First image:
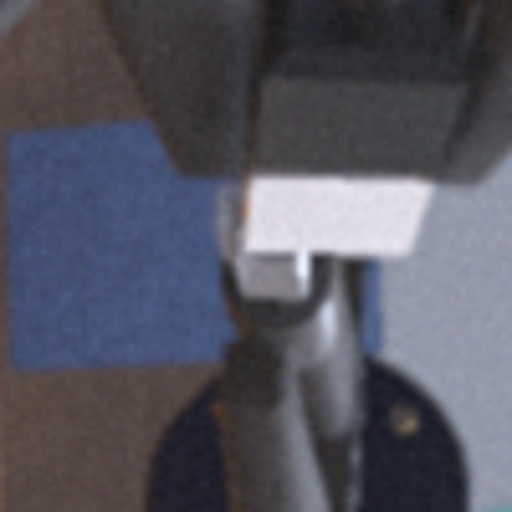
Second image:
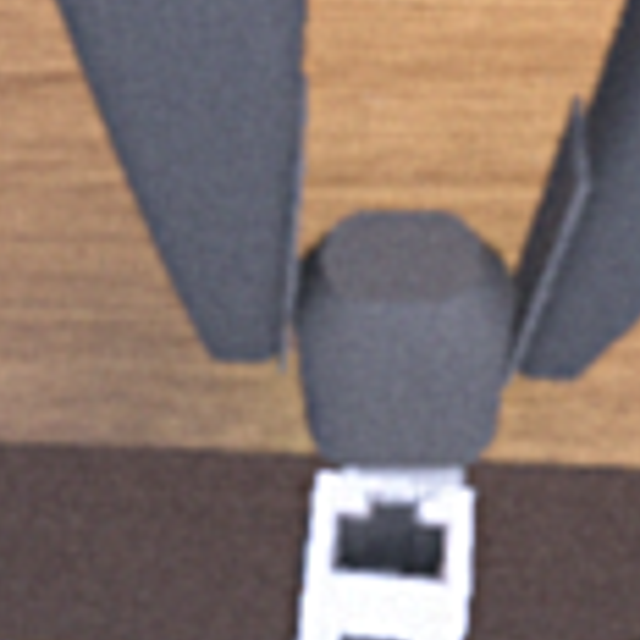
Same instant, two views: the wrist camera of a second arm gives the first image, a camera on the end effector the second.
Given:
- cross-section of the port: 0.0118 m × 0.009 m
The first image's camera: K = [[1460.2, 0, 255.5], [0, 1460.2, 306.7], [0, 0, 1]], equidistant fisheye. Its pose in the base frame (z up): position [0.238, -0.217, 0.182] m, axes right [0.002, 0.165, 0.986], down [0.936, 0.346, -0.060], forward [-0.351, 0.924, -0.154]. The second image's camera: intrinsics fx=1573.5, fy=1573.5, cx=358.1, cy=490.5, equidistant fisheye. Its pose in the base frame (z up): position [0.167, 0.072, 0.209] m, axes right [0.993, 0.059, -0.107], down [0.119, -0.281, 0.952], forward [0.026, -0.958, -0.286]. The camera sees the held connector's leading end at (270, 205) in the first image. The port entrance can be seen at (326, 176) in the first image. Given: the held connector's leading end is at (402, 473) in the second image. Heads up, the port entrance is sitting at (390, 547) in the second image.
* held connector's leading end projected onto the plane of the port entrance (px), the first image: (274, 176)

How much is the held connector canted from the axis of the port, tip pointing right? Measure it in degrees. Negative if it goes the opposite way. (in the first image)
-6

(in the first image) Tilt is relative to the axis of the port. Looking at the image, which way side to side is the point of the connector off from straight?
Left
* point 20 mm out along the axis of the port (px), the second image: (411, 453)
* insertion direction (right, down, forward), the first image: [0.04, -0.35, -0.94]

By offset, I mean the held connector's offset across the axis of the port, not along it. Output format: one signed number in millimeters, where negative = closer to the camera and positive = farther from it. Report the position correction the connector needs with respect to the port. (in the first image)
1

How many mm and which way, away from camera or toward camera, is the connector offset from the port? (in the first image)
1 mm toward the camera.
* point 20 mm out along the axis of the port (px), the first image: (310, 254)
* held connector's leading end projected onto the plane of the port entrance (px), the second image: (395, 504)
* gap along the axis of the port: 7 mm

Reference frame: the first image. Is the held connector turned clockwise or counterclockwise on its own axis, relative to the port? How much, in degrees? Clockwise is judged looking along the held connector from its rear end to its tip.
counterclockwise, 4°

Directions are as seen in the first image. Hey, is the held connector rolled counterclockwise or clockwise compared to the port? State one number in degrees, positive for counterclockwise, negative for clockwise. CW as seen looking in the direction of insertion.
4

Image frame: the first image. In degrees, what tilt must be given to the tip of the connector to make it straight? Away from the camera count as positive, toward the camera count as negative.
+6°
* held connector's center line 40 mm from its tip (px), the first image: (289, 306)
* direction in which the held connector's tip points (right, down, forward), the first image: [-0.07, -0.26, -0.96]

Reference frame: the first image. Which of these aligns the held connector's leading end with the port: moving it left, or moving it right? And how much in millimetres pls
right, 5 mm

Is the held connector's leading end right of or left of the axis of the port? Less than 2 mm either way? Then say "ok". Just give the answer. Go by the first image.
left
